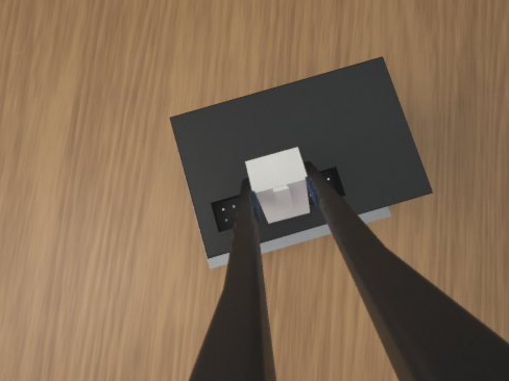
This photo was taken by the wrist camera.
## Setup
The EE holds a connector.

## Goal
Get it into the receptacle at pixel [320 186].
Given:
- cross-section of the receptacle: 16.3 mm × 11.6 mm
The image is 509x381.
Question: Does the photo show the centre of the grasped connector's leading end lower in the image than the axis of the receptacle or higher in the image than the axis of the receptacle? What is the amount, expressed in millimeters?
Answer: lower, 7.0 mm

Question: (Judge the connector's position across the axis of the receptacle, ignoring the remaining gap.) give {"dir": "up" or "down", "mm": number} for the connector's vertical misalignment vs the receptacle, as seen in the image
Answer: {"dir": "down", "mm": 7.0}

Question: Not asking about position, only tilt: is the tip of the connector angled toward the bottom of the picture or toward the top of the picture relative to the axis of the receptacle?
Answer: down

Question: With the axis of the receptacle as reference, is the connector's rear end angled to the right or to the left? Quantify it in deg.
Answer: left, 10.4°

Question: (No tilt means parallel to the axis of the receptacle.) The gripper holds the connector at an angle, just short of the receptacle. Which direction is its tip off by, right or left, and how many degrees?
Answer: Right, 10.4 degrees

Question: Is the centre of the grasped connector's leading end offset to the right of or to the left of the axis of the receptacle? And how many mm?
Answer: left, 13.6 mm

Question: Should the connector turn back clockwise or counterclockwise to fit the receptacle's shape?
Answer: counterclockwise

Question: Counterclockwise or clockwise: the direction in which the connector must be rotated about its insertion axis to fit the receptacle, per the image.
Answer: counterclockwise
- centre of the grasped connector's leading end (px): [285, 204]
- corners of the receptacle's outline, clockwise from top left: [295, 178], [336, 166], [345, 195], [304, 207]
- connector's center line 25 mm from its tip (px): [277, 176]
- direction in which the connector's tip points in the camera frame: [0.21, 0.45, 0.87]

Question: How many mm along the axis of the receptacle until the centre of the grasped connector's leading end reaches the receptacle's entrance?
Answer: Unclear from nearly end-on: probably 0 to 10 mm. A look from the side would settle it.
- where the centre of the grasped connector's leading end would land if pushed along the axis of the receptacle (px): [284, 205]
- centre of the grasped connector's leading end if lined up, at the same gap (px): [321, 186]
